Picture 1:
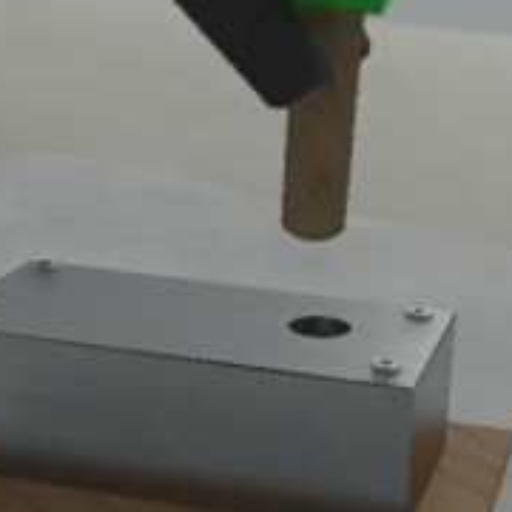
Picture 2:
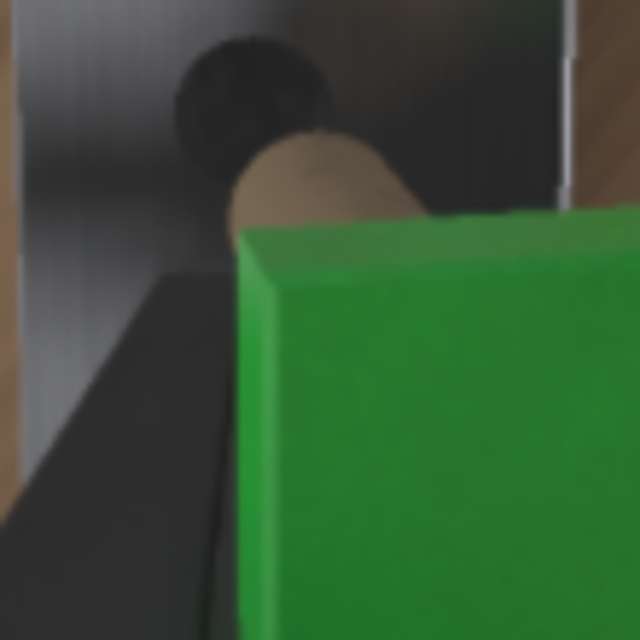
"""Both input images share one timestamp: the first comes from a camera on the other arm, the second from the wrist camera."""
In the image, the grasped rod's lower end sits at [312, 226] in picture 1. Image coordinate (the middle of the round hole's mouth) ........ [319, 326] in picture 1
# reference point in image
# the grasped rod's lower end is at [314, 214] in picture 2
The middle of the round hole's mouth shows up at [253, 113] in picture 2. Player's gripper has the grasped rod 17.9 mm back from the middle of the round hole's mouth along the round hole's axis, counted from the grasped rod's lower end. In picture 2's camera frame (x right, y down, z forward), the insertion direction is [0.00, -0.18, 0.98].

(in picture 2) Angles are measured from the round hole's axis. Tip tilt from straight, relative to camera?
10° away from the camera.
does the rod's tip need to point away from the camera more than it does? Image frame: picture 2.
no
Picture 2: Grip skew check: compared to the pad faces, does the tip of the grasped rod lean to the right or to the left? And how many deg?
Left, 14°
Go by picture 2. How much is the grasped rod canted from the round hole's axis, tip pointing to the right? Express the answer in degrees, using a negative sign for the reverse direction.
-12
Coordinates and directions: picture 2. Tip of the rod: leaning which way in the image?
Left
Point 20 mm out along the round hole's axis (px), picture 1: [324, 204]
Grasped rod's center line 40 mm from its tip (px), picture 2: [469, 447]
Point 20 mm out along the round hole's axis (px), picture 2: [214, 219]
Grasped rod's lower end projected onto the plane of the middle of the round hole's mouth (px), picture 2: [337, 120]
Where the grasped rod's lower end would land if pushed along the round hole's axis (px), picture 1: [308, 337]
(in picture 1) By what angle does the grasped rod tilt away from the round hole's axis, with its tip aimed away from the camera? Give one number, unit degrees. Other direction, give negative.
+15
